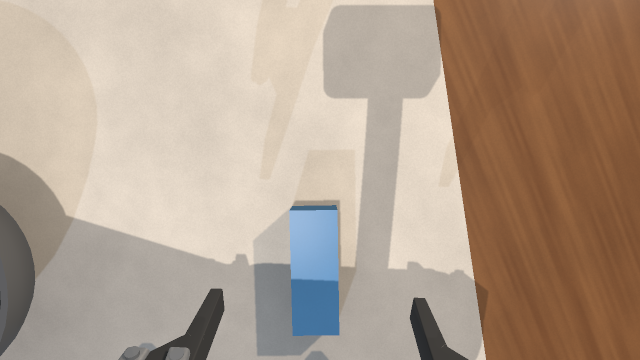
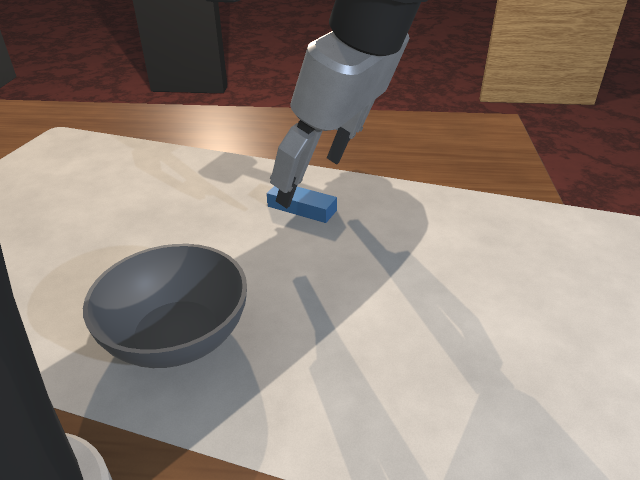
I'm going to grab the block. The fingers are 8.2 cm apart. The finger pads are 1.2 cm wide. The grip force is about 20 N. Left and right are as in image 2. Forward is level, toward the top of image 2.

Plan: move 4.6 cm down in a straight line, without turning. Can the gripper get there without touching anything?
No
